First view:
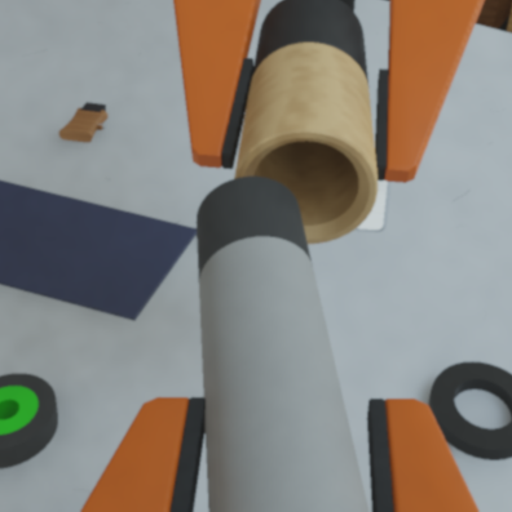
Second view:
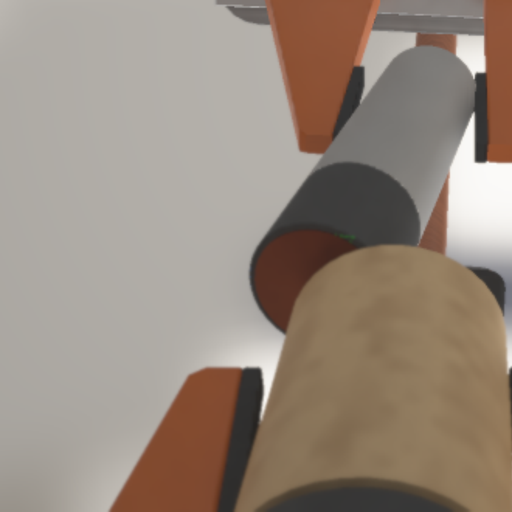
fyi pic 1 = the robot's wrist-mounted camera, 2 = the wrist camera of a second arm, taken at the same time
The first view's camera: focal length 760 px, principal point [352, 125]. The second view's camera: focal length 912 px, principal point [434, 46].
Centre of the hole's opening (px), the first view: [306, 190]
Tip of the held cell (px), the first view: [248, 216]
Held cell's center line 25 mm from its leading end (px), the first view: [262, 319]
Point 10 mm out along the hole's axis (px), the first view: [304, 226]
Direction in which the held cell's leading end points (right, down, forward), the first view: [-0.20, -0.52, 0.83]
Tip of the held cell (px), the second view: [318, 289]
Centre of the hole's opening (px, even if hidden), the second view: [397, 335]
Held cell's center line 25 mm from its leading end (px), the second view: [372, 192]
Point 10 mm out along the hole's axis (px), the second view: [403, 285]
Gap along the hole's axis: 3.1 mm
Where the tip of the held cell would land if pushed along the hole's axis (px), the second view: [314, 305]
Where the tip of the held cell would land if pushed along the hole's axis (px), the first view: [250, 206]

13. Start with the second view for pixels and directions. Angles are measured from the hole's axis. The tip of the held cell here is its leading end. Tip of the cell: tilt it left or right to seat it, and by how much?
Right by 9.8°

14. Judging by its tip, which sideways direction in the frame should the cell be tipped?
Right

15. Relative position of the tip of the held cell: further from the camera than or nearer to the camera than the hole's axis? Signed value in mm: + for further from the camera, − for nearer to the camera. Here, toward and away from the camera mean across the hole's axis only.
-2.3

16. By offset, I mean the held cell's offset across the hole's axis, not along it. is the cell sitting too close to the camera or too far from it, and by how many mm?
too close to the camera, 2.3 mm

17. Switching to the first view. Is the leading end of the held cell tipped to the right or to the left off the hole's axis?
Left

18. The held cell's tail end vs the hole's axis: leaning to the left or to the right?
Right
